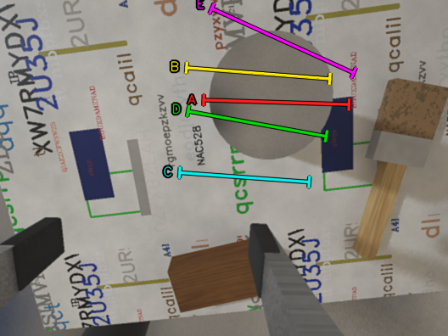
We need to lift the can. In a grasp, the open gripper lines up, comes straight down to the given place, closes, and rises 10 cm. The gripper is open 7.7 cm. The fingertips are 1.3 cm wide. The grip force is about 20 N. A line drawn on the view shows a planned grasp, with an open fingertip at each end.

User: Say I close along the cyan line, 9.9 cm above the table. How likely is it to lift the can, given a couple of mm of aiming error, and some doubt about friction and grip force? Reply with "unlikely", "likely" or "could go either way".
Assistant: unlikely
